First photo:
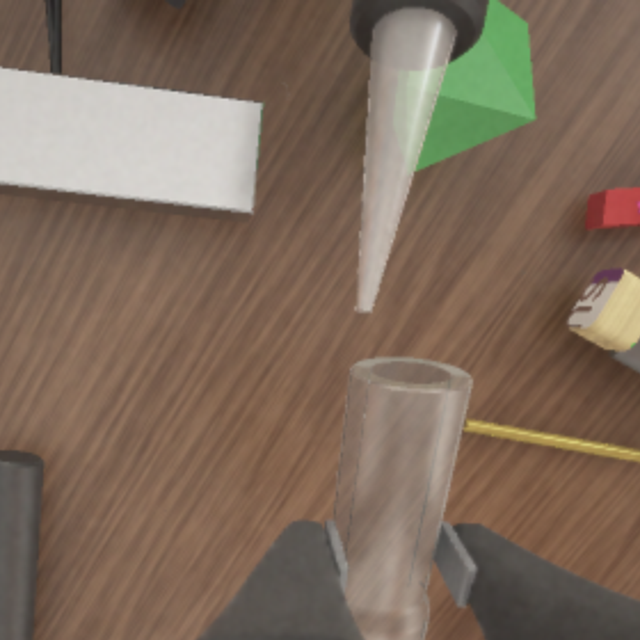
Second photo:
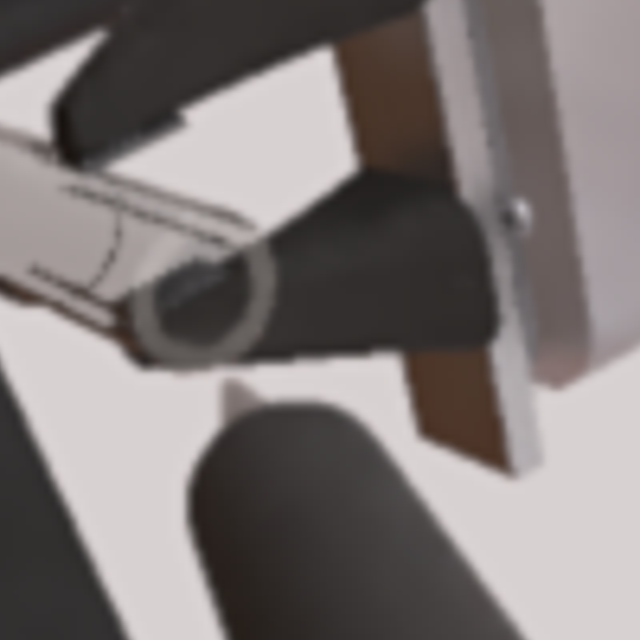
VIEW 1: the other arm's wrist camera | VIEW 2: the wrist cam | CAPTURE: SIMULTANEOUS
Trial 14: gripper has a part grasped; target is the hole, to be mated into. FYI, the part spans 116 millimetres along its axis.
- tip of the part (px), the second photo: (230, 386)
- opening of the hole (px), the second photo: (203, 293)
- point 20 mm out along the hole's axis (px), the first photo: (434, 227)
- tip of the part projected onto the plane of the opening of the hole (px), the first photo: (356, 364)
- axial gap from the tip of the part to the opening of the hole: 0.008 m
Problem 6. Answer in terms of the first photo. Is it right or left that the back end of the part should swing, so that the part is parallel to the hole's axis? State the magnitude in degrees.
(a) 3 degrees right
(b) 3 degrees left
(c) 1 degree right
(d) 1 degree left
b
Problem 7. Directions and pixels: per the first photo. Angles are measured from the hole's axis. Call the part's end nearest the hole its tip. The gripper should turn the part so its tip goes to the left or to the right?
So the tip goes to the right.
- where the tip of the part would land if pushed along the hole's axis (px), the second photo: (195, 369)
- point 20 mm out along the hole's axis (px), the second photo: (299, 333)
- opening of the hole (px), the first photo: (410, 371)
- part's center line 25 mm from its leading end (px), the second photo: (265, 454)
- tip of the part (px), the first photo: (363, 311)
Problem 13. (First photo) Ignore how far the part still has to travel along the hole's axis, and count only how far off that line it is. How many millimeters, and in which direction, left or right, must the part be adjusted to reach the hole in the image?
8 mm, right
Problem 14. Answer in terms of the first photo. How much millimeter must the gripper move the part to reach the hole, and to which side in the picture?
8 mm to the right
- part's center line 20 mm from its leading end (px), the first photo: (388, 171)
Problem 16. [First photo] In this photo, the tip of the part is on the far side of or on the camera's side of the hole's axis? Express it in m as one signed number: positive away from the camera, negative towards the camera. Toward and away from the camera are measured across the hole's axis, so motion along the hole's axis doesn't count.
0.001
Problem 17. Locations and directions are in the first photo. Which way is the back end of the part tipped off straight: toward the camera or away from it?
The back end is tipped away from the camera.
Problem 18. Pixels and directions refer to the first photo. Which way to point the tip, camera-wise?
Away from the camera.
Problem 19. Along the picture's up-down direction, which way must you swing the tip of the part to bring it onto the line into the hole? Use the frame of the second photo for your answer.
Downward
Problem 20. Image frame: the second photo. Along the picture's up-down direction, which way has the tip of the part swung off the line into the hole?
Upward
